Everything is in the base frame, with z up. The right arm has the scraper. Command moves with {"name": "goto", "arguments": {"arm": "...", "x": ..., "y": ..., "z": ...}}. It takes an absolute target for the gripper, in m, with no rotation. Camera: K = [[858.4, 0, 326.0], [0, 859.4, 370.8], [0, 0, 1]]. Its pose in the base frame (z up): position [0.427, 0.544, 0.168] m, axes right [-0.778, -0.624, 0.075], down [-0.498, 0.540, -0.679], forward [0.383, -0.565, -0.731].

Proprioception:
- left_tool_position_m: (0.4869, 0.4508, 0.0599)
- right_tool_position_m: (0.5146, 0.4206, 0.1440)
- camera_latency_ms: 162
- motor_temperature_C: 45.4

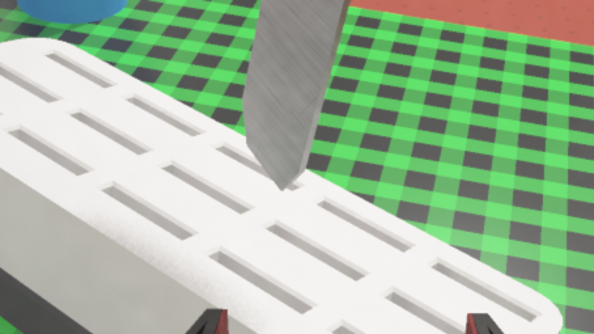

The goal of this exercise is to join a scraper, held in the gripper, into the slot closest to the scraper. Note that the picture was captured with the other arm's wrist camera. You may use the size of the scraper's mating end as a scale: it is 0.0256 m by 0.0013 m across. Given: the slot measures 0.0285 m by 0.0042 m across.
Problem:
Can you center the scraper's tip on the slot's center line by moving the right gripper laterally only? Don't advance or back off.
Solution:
{"name": "goto", "arguments": {"arm": "right", "x": 0.5118, "y": 0.4204, "z": 0.1440}}
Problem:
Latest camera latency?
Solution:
162 ms
